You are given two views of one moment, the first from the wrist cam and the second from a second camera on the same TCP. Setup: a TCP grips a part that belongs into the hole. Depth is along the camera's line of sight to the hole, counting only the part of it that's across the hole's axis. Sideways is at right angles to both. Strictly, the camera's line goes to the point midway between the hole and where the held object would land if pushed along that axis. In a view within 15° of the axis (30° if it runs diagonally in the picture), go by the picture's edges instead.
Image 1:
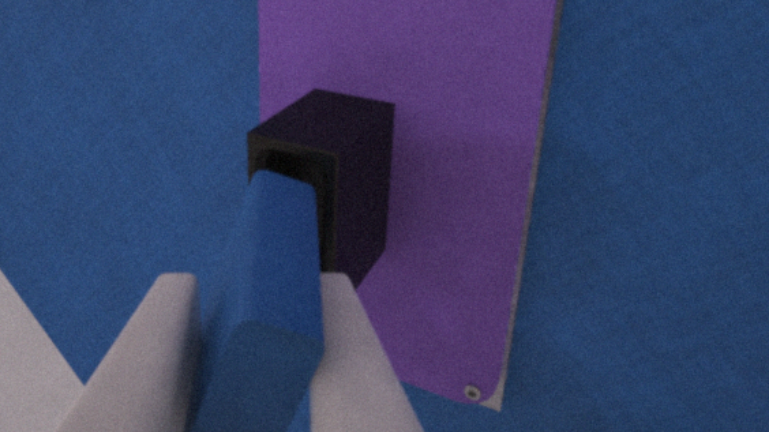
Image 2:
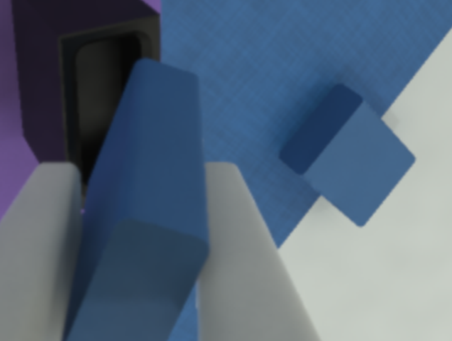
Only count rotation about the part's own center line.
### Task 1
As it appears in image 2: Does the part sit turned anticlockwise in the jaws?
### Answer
No
